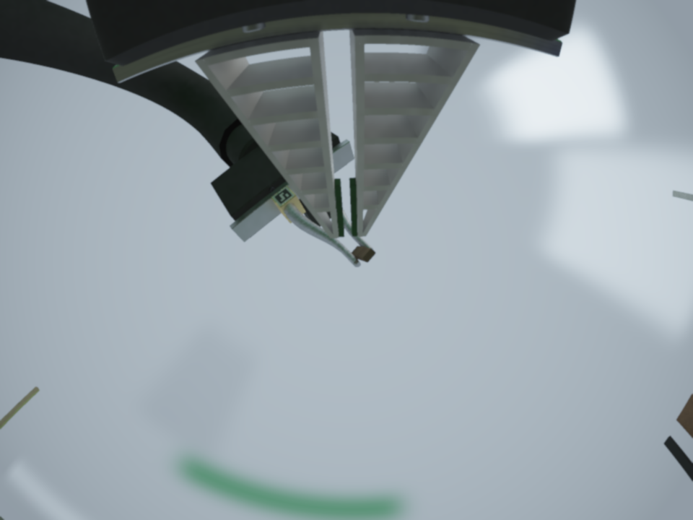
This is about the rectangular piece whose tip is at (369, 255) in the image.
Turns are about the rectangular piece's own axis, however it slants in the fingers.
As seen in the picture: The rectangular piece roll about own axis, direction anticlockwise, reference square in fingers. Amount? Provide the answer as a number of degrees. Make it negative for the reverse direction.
10
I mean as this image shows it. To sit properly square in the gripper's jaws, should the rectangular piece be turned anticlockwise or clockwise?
clockwise
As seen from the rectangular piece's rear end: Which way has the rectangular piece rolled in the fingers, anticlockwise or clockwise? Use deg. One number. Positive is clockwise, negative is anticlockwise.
10
